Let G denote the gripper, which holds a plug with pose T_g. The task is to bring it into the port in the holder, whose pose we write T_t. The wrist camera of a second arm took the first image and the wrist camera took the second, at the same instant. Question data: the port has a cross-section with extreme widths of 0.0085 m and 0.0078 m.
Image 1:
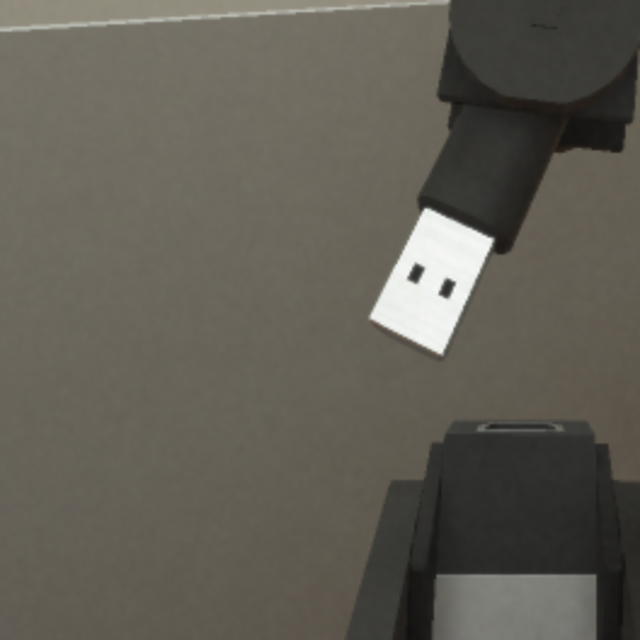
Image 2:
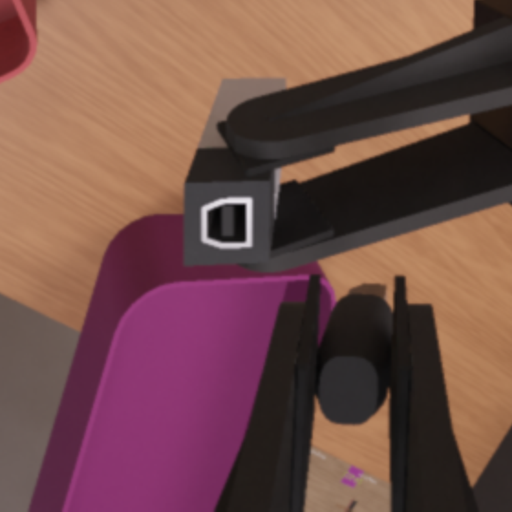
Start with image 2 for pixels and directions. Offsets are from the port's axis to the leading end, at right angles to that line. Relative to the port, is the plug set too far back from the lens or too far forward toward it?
Too far back from the lens, 9.9 mm.

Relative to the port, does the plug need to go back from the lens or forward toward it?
Forward toward the lens, 9.9 mm.

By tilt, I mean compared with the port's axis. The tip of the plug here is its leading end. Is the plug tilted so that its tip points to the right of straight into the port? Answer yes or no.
yes

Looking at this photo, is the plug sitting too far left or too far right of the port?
It's sitting too far right.

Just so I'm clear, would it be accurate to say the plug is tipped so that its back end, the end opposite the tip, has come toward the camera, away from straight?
Yes

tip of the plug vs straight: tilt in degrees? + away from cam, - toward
+23°

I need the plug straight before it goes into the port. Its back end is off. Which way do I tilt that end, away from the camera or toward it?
Away from the camera.
